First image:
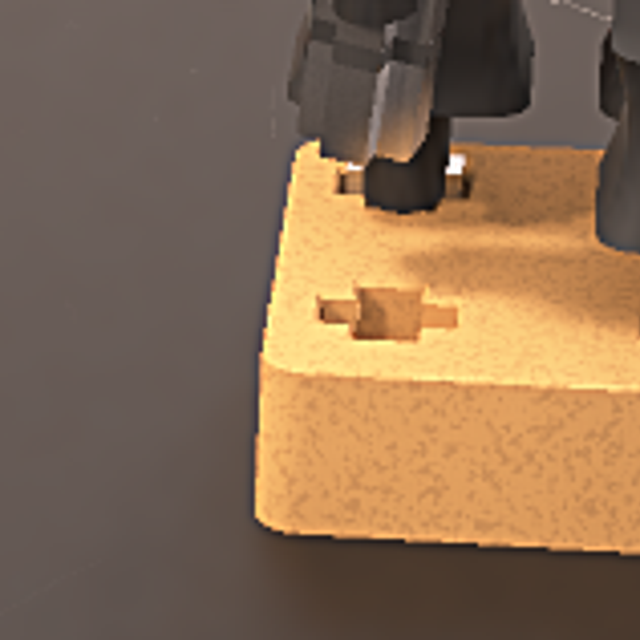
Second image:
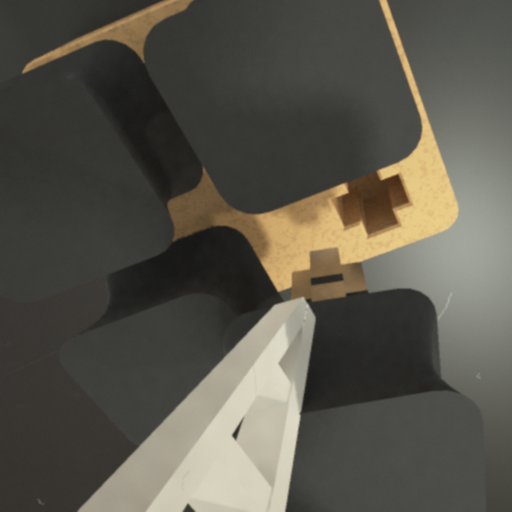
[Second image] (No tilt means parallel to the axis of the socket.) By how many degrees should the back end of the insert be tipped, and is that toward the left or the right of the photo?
3°, toward the left.
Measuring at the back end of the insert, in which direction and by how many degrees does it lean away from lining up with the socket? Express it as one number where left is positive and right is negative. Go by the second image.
-3°
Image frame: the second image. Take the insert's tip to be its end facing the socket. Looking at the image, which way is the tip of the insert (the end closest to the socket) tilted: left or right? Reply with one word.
left
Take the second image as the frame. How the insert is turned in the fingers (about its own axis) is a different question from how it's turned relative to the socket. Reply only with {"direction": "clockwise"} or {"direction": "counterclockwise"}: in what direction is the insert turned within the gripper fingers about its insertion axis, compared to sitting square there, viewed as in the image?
{"direction": "clockwise"}
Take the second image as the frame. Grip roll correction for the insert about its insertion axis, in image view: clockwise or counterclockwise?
counterclockwise
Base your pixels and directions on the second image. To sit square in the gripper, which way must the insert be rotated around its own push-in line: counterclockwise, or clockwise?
It must be rotated counterclockwise, by 16 degrees.
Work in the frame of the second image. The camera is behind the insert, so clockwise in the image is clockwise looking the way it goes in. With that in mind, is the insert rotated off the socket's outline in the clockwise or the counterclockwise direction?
It's rotated off in the clockwise direction.
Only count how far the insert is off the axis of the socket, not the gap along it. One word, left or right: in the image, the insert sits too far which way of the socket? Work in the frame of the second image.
left
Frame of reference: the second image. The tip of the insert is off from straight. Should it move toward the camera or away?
toward
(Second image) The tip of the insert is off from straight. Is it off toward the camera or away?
away
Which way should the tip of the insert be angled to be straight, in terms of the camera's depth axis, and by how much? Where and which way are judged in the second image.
Toward the camera, 6°
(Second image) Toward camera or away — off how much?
9.8 mm away from the camera.
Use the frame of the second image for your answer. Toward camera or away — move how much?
9.8 mm toward the camera.
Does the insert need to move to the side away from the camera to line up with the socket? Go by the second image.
No
